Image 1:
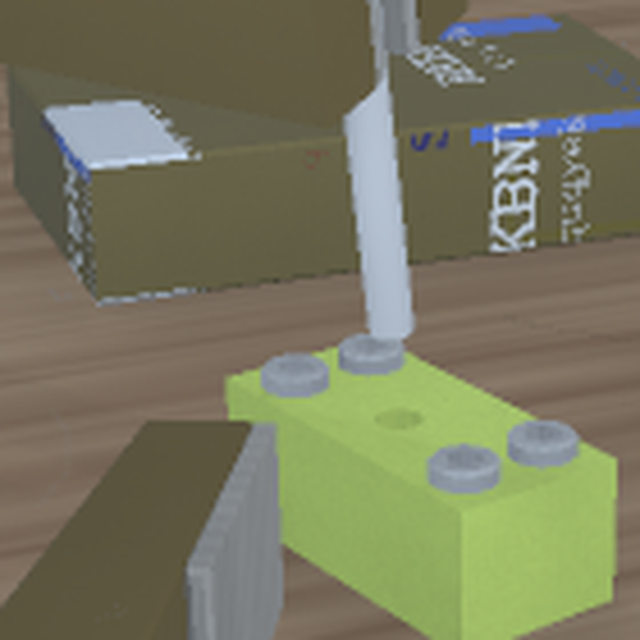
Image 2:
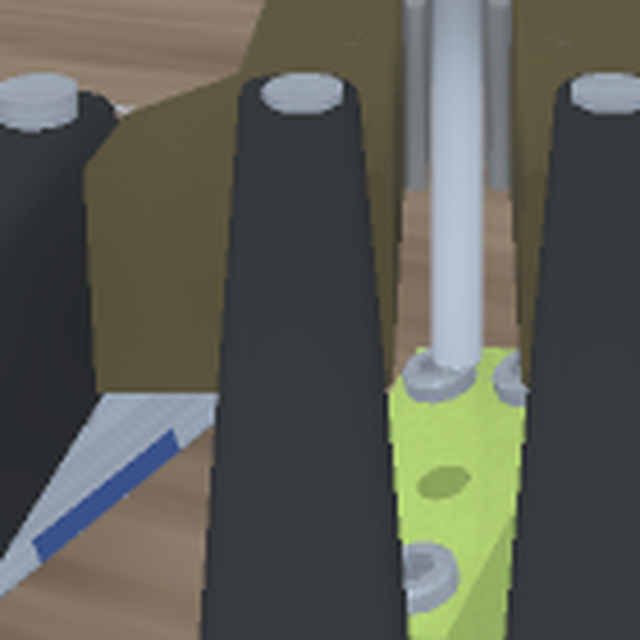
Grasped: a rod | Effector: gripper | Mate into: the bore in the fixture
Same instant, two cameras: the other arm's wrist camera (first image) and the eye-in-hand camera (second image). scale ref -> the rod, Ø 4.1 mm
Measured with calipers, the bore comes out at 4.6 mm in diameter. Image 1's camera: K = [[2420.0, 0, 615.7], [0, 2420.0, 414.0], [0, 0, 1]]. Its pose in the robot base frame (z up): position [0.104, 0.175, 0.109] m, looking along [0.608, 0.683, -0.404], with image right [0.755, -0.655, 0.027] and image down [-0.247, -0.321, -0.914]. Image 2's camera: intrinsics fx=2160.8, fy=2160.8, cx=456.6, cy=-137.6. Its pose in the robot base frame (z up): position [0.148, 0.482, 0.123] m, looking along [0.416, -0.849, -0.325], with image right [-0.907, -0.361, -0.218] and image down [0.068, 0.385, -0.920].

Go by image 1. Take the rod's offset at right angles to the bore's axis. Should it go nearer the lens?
No
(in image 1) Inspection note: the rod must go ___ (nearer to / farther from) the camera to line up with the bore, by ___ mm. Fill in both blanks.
Farther from, 3.8 mm
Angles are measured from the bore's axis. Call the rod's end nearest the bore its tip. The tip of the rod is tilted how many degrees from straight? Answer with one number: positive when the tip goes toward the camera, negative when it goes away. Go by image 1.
-12°
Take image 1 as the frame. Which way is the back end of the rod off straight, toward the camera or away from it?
Toward the camera, by 12°.
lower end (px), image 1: [392, 334]
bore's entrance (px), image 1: [399, 419]
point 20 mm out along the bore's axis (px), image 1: [397, 220]
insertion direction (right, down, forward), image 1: [-0.03, 0.91, 0.40]
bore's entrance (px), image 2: [443, 482]
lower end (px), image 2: [457, 363]
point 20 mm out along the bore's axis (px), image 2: [389, 280]
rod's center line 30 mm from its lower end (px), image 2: [457, 30]
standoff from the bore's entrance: 10.2 mm
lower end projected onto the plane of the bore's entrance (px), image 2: [483, 464]
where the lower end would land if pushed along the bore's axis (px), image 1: [393, 435]
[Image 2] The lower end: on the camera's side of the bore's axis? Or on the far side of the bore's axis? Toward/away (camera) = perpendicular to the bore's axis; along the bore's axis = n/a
far side
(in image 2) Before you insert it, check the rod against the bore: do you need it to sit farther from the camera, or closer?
Closer
